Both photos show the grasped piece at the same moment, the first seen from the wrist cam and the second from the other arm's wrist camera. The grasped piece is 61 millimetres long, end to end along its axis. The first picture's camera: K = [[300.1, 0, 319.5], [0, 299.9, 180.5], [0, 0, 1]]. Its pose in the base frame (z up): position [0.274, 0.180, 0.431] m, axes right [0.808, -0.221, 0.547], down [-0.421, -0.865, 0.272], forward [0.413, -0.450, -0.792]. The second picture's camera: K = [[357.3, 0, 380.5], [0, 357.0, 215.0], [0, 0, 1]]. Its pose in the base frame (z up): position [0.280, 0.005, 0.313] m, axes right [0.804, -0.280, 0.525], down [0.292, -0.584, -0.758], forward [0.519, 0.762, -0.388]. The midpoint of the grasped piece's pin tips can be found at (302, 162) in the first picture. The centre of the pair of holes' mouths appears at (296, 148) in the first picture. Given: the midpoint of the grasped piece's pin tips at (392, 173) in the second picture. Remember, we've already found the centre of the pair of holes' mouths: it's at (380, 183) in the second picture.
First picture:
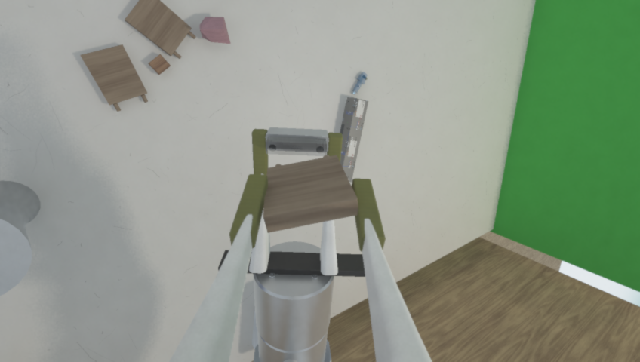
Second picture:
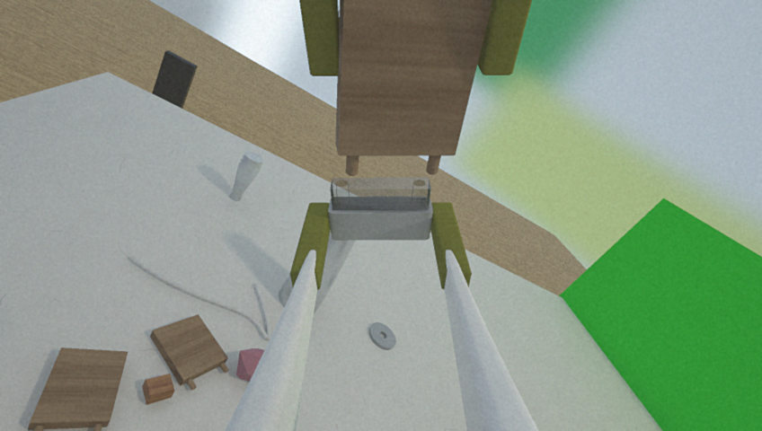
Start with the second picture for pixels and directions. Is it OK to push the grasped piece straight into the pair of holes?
Not yet. Swing the grasped piece's rear end 6° to the left and 2° toward the viewer, pivoting on its tip. Turn it 12° clockwise, as seen from its rear end. Shift the grasped piece 4.4 mm to the left and 5.4 mm away from the viewer. Then slide it straight in.

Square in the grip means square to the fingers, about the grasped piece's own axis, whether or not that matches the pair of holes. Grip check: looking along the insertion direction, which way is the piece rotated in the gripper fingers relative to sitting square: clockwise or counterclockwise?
Counterclockwise

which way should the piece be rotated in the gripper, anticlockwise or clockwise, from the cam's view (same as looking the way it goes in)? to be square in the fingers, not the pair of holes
clockwise
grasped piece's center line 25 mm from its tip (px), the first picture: (305, 179)
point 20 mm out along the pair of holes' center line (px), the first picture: (294, 161)
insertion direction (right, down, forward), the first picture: [-0.02, -0.46, 0.89]
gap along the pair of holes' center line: 7.6 mm
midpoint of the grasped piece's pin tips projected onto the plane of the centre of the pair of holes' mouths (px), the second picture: (392, 191)
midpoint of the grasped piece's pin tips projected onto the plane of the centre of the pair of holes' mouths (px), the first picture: (302, 157)
